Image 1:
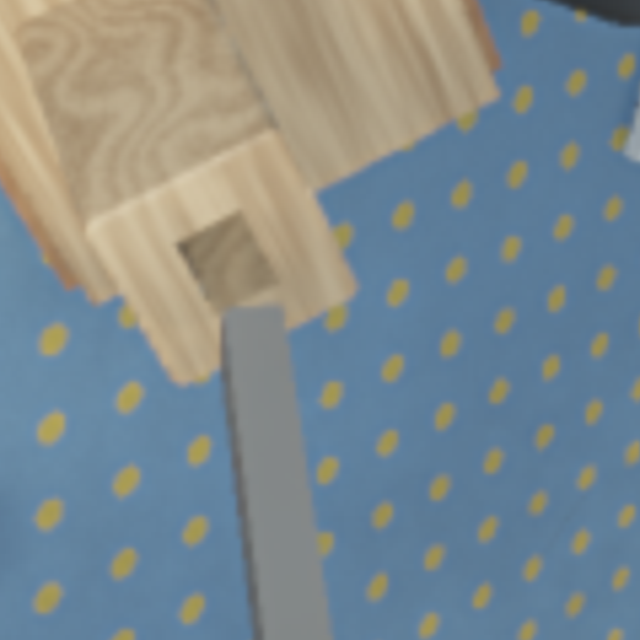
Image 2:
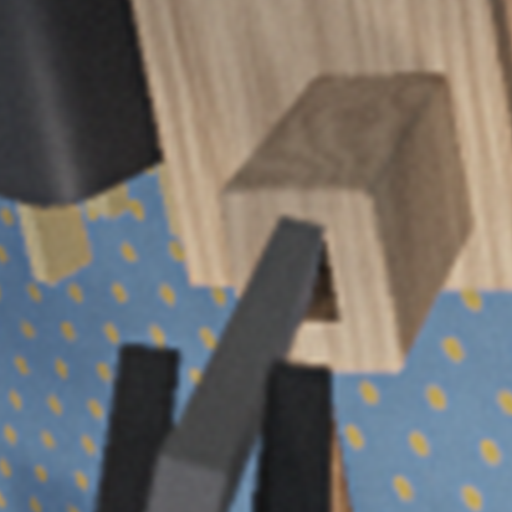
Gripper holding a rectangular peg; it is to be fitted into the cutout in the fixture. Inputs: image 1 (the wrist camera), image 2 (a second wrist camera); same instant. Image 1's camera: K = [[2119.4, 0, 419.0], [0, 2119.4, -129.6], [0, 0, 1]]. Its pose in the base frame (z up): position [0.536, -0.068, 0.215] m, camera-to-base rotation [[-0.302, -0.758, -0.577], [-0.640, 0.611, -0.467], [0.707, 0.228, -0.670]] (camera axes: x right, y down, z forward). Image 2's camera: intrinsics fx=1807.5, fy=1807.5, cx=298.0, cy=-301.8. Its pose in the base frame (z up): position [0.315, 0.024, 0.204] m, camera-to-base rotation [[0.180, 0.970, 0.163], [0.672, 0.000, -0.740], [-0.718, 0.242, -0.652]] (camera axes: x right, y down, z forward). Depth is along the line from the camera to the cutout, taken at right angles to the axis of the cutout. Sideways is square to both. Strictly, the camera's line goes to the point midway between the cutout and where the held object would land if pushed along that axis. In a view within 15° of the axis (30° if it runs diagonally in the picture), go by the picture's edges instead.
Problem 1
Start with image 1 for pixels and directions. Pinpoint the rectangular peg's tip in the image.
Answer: [250, 334]
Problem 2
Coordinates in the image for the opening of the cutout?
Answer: [228, 263]
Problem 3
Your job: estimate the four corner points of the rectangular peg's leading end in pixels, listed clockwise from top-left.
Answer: [222, 308], [282, 303], [278, 359], [219, 364]
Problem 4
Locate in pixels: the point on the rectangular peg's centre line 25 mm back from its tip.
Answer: [287, 607]
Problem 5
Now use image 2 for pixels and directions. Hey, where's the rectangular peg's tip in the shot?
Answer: [295, 258]
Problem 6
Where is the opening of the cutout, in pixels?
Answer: [307, 281]
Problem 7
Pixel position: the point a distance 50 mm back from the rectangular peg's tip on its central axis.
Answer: [208, 456]
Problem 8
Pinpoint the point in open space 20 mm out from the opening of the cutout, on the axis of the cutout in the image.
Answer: [239, 384]
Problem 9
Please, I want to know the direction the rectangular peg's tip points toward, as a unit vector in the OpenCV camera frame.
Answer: [0.14, -0.01, 0.99]
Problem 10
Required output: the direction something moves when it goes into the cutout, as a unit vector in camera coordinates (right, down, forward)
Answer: [0.34, -0.22, 0.91]
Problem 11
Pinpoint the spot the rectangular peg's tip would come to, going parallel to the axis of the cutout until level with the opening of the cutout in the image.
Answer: [307, 240]
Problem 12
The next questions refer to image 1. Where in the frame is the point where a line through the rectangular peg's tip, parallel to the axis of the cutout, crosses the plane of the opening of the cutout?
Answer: [238, 305]
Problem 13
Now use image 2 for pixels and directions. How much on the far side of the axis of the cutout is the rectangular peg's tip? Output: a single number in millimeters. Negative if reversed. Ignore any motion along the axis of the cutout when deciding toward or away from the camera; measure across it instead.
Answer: -4.3
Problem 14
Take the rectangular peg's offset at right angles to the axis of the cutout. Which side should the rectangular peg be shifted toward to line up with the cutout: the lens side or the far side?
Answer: the far side
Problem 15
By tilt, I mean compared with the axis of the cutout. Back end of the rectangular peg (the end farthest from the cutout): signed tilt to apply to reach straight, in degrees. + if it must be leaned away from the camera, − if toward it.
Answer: 17°
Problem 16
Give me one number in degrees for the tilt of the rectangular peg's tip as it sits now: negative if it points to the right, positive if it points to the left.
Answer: +4°
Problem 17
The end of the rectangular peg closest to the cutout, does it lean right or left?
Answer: It leans left.
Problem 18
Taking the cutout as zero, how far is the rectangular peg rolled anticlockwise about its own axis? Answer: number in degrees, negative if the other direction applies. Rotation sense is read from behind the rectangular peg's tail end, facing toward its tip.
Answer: -20
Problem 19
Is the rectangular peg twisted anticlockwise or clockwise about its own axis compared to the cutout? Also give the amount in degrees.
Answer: Clockwise, 20°
